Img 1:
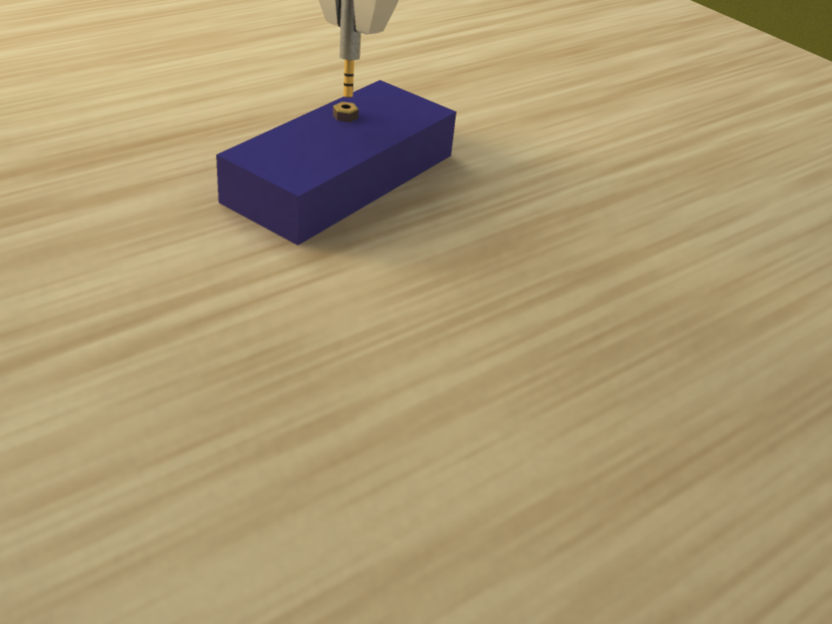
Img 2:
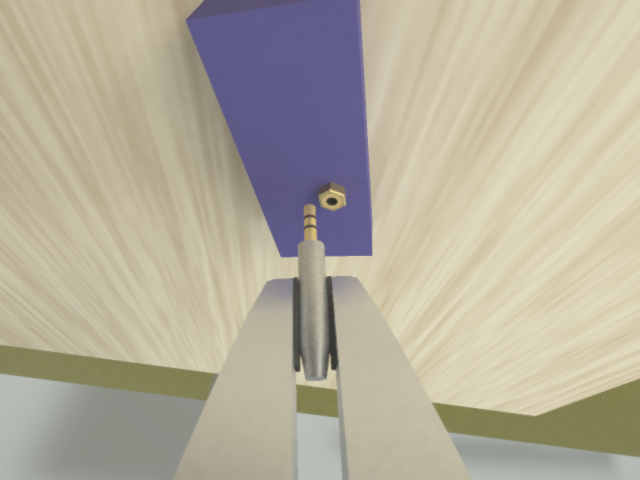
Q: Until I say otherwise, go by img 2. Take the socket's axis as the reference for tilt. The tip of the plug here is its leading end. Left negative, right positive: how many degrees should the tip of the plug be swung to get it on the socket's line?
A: 9°
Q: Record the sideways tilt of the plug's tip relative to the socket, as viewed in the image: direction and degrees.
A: Left, 9°
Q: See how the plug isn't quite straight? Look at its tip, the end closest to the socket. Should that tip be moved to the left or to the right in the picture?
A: Right
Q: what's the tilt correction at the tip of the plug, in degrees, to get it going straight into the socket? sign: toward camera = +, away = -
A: -6°
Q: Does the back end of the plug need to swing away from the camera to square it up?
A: No
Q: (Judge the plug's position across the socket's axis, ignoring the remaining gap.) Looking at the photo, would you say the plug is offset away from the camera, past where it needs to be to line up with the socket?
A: No
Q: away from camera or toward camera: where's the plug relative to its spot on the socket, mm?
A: toward camera, 4.2 mm
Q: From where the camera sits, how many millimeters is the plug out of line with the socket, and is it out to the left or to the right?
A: 6.7 mm, to the left
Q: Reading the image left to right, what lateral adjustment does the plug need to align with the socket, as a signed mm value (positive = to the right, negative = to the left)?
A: +6.7 mm
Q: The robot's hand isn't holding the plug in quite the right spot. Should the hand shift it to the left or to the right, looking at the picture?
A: It should shift it to the right.
